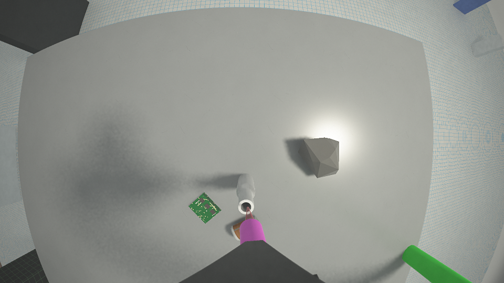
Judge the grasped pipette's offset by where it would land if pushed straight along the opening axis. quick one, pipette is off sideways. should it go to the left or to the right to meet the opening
to the left
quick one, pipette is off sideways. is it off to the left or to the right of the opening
to the right
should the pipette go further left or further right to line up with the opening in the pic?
further left
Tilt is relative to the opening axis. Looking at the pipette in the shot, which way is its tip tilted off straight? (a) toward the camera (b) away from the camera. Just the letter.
a
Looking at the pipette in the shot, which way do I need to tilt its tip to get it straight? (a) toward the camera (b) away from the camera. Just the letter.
b
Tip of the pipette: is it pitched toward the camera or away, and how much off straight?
Toward, 2°
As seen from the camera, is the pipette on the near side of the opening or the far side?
near
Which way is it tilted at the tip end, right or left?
left
